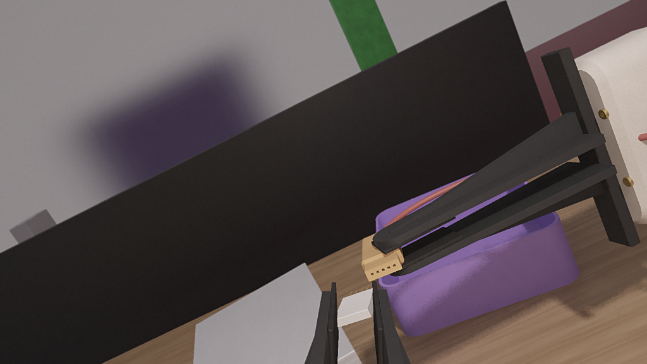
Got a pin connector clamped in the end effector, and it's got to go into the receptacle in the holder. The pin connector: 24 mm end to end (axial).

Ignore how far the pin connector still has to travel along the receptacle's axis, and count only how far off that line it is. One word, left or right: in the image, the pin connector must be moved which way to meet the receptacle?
right

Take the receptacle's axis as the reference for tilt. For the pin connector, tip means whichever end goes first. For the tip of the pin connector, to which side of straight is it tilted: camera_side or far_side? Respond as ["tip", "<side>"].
["tip", "camera_side"]

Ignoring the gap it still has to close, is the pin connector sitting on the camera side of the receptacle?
No

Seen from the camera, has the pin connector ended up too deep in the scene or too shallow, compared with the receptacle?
Too deep

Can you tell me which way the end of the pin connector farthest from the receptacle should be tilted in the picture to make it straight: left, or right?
Right

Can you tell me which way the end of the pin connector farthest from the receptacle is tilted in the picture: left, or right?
Left

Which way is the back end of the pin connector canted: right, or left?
It's canted left.

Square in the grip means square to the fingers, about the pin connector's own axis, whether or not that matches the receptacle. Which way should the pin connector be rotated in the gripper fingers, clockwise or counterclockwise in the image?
Clockwise

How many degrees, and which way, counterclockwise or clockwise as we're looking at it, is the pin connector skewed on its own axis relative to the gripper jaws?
23 degrees counterclockwise
